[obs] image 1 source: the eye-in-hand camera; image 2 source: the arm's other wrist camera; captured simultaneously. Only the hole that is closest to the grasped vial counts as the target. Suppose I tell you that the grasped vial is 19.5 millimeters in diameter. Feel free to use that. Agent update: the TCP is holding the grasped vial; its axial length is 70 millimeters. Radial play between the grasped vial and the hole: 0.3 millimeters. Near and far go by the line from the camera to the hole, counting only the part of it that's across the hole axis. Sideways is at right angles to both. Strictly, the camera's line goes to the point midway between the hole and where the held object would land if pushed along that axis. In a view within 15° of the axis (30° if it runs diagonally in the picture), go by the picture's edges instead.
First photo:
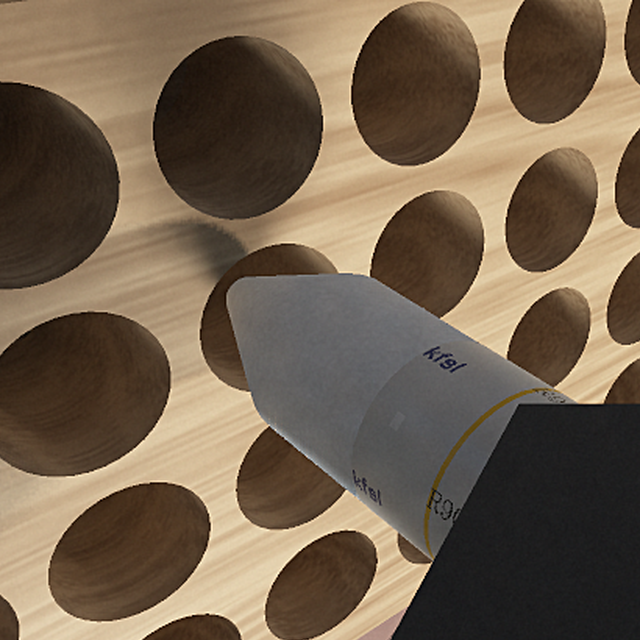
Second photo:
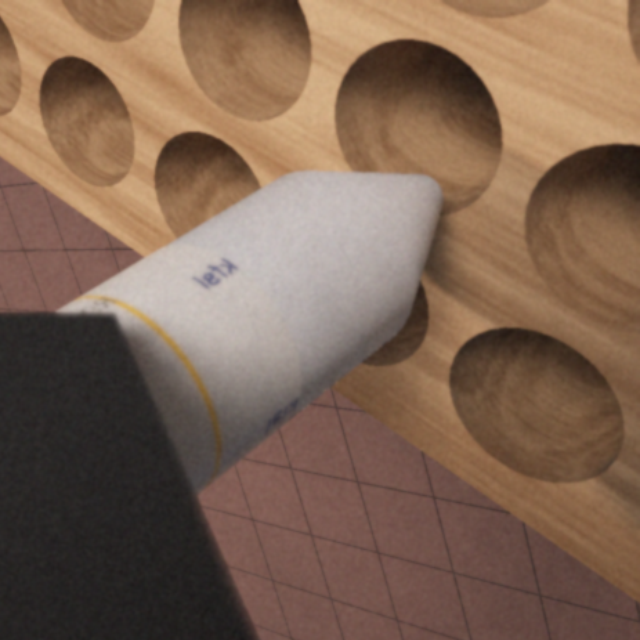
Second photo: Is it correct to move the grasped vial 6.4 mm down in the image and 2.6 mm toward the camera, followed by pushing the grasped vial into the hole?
No. That move goes the wrong way. Shift the grasped vial 6.4 mm up in the image and 2.6 mm toward the camera. Then slide it straight in.
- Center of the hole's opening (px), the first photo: (276, 320)
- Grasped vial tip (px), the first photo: (245, 296)
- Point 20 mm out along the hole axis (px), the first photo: (374, 389)
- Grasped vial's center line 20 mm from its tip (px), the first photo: (345, 367)
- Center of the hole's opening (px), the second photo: (413, 130)
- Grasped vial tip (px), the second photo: (422, 195)
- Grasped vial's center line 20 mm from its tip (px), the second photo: (312, 272)
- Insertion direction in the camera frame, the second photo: [0.73, -0.45, 0.52]
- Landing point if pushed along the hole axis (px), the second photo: (430, 190)
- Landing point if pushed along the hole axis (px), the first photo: (238, 291)
